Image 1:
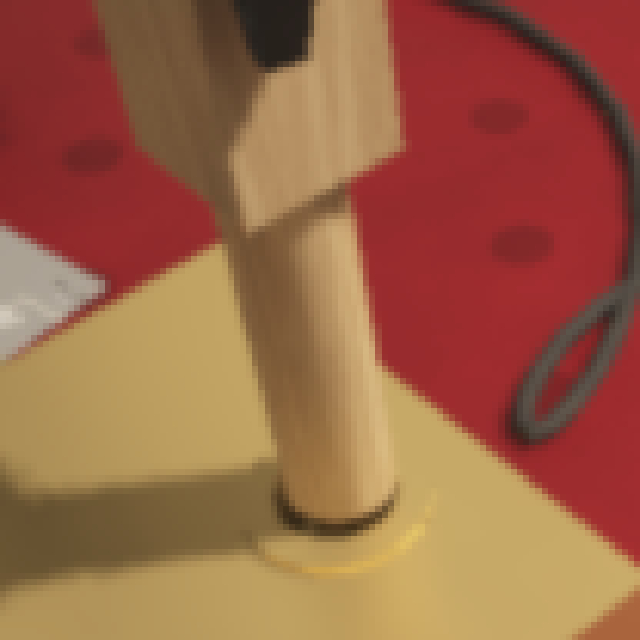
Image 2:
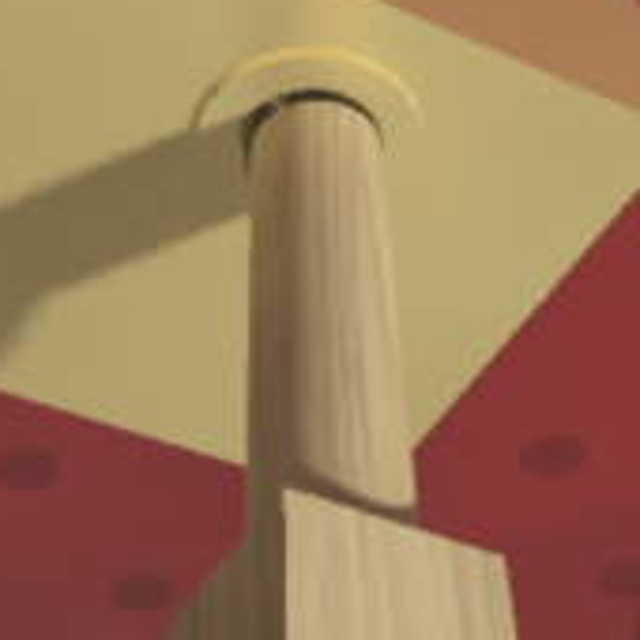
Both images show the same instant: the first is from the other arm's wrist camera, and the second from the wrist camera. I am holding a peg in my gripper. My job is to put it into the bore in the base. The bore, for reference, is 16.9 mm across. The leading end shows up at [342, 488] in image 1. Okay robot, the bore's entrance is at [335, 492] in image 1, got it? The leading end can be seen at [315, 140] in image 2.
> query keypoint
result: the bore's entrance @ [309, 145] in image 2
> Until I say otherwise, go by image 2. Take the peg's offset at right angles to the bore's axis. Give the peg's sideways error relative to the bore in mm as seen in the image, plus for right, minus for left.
+0.8 mm

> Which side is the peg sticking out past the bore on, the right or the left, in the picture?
right

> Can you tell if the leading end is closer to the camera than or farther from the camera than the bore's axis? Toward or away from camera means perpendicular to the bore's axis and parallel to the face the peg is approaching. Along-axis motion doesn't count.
closer

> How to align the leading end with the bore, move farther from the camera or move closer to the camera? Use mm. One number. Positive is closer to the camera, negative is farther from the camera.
-0.9

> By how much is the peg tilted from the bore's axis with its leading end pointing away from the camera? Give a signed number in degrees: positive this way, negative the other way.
0

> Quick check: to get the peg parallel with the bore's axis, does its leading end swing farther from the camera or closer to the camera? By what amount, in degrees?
0°
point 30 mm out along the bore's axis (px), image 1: [301, 339]
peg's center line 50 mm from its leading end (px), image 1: [282, 209]
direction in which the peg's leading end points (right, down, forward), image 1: [0.02, 0.60, 0.80]
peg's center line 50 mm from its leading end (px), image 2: [330, 502]
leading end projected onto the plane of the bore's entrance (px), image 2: [315, 139]
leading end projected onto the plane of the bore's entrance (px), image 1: [342, 489]
